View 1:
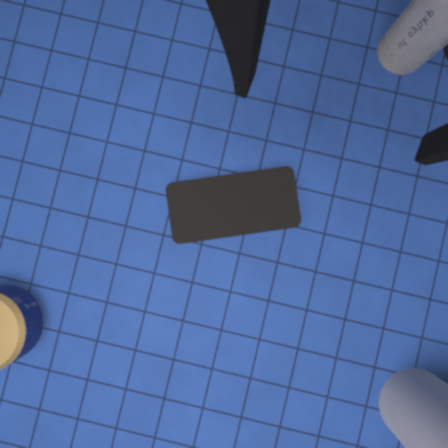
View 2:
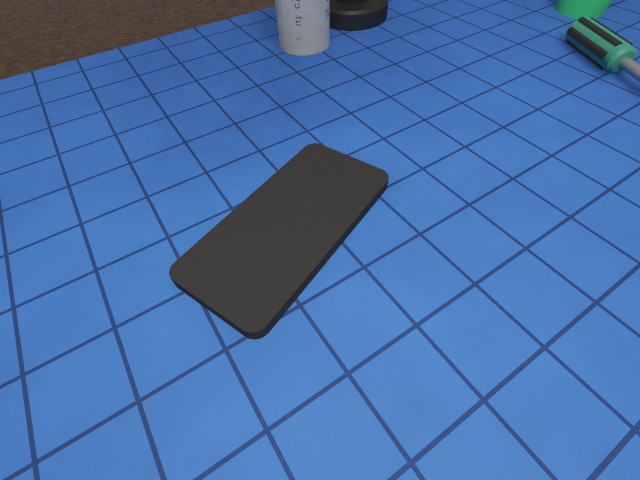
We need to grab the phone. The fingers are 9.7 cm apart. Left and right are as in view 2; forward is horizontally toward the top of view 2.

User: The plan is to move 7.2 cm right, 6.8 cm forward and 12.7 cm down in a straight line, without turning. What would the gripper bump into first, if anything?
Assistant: Nothing
